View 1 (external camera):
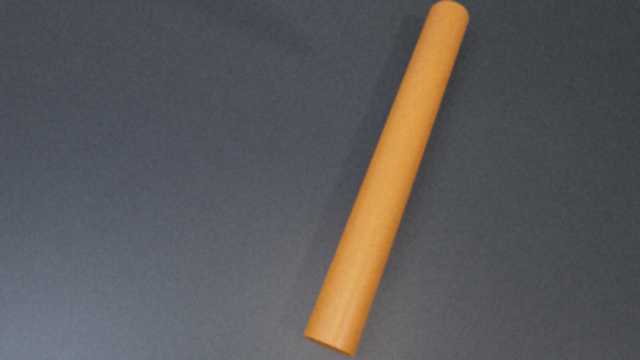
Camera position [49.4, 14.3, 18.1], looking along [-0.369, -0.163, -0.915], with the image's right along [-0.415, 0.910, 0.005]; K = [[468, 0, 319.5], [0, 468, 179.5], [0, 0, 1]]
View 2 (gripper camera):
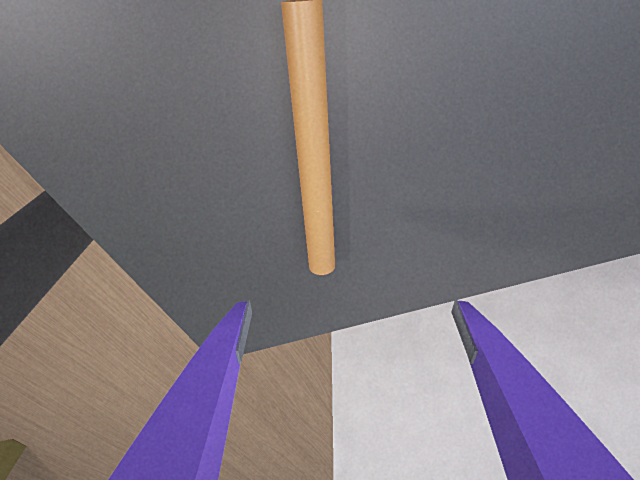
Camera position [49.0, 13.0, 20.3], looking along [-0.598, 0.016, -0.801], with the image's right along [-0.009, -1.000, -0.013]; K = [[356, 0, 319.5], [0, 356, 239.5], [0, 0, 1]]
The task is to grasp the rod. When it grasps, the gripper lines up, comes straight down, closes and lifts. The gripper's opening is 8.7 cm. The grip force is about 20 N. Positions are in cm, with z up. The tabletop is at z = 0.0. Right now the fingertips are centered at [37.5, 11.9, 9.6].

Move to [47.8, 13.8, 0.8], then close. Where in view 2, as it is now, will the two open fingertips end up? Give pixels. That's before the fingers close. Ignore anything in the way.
[215, 11] and [404, 7]

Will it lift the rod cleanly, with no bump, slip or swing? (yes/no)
yes

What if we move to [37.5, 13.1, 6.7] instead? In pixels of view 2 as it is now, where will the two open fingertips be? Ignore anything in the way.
[237, 262] and [411, 261]

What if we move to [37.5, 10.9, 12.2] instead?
[266, 357] and [499, 357]

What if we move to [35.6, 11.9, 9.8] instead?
[255, 336] and [444, 336]

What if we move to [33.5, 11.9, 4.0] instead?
[274, 284] and [413, 283]
